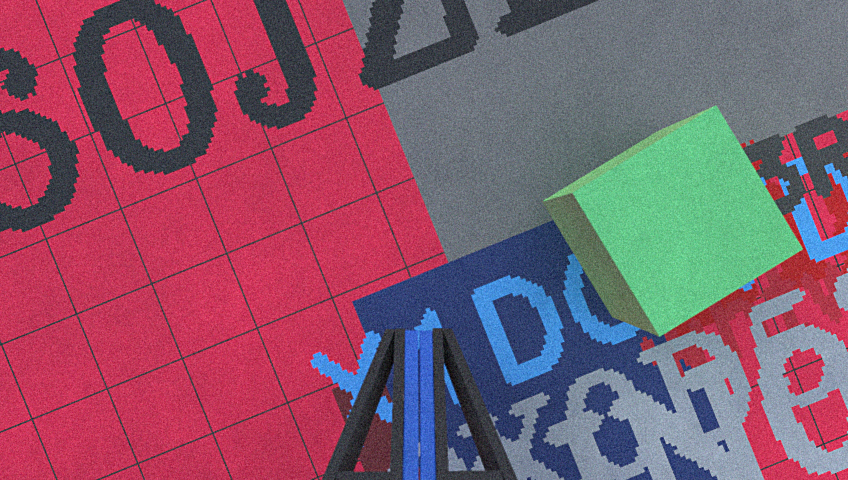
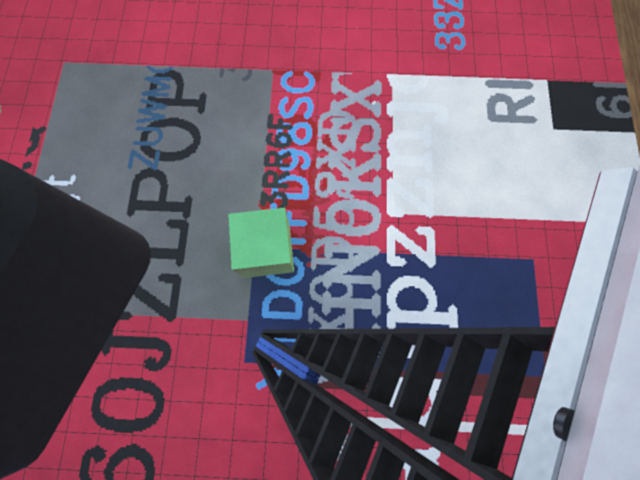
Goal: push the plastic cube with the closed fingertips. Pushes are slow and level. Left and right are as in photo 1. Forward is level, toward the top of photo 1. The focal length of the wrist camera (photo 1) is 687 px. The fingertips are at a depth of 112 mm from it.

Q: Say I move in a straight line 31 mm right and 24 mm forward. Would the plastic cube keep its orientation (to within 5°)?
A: No

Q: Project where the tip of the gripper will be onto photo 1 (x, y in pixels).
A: (608, 197)

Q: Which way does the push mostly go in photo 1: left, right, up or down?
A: right

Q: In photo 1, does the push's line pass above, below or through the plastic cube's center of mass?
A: Above it
